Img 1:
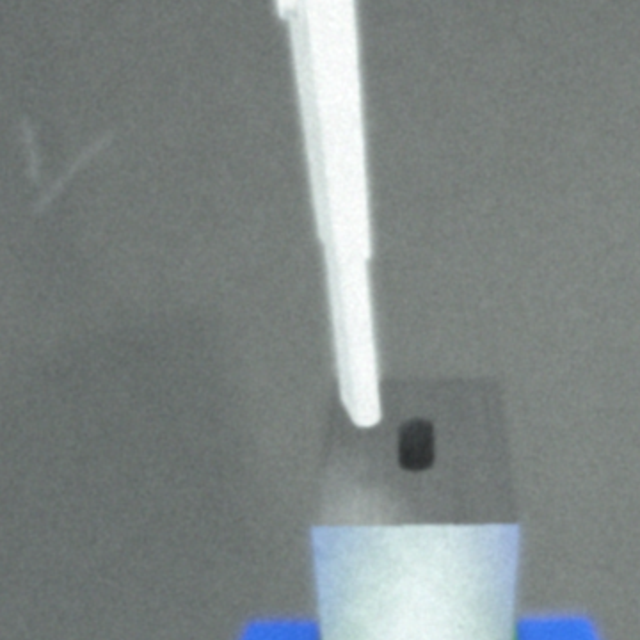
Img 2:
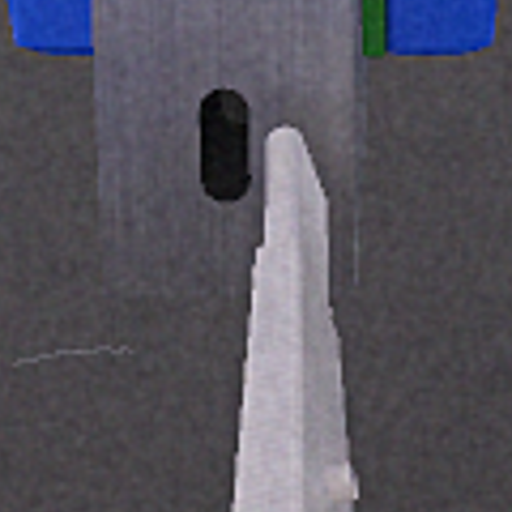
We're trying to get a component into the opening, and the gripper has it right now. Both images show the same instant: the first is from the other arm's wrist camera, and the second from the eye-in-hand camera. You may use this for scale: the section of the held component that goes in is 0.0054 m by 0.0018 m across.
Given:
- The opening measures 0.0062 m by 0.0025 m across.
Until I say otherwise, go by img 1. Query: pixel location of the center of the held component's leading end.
(360, 408)

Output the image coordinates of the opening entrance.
(416, 443)

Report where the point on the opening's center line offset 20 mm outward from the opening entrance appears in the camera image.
(412, 169)

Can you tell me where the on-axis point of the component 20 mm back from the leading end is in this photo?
(329, 108)

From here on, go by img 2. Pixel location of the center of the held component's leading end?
(296, 171)

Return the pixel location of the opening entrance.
(225, 145)

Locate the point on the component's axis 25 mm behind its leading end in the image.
(298, 483)

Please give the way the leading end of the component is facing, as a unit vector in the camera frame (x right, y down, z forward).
[-0.06, -0.40, 0.92]

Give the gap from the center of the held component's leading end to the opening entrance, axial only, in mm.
2.9 mm

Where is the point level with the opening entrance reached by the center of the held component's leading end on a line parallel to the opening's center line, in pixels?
(299, 150)

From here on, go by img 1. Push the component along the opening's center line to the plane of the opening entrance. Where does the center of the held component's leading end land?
(362, 442)

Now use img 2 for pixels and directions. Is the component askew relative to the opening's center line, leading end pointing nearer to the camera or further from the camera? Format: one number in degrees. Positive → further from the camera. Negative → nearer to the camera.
-7

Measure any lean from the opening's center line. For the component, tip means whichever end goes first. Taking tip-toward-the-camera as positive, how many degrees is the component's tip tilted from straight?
7 degrees

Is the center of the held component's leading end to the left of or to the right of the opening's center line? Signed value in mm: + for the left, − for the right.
-3.8

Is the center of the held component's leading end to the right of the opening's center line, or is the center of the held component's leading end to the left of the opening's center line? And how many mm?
Right, 3.8 mm

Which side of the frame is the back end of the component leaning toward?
Right

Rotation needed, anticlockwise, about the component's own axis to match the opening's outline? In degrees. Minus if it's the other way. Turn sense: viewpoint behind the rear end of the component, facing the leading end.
-17

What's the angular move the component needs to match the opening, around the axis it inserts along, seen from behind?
17 degrees clockwise

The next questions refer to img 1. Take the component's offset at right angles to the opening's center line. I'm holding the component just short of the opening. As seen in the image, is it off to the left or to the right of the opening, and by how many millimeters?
To the left, 3.8 mm

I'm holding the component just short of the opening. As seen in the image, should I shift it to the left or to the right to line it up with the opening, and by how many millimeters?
To the right, 3.8 mm
